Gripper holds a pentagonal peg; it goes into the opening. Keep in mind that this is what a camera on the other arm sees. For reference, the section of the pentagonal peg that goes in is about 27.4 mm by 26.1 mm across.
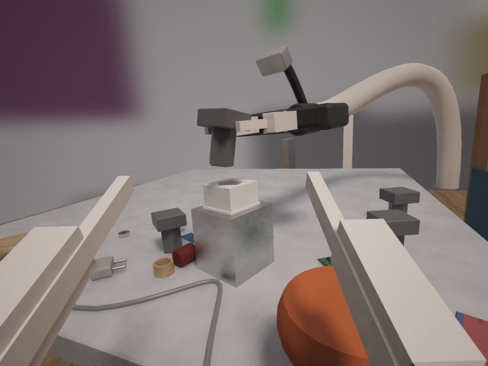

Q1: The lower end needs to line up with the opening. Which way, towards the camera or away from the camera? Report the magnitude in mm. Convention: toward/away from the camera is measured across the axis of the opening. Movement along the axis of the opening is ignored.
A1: Unclear from this view: somewhere between 16 mm away and 42 mm away. A closer look or another angle would help.
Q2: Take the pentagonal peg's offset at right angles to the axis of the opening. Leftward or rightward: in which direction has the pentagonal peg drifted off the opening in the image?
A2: Leftward
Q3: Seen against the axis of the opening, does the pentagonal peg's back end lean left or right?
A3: Right
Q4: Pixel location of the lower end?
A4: (220, 165)
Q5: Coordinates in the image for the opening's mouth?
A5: (229, 182)
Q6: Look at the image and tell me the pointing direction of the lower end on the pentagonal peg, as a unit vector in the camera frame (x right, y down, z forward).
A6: [-0.10, 0.98, 0.15]
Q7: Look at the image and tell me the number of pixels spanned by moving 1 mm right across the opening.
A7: 0.8
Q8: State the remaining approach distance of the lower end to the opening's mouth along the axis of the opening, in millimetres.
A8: 23 mm
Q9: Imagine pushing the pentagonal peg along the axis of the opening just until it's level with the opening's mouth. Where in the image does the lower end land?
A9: (222, 186)
